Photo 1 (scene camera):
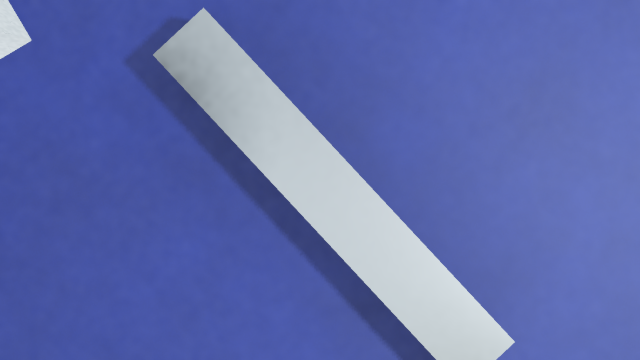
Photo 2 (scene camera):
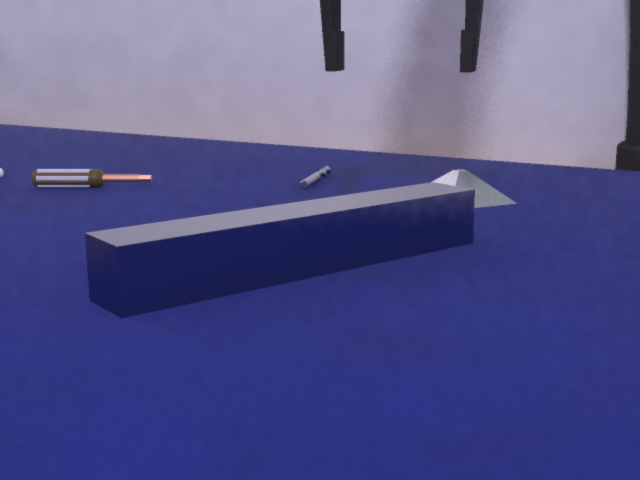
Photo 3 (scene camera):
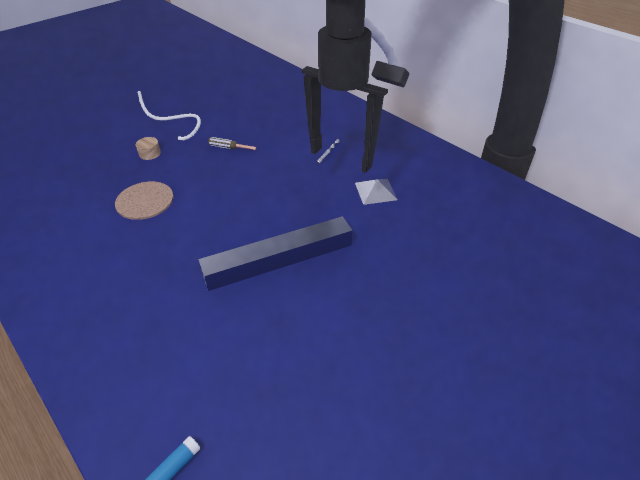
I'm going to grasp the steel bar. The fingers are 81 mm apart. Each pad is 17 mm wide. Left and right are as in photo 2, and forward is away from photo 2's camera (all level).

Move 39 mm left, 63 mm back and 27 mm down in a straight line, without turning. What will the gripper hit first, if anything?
Nothing
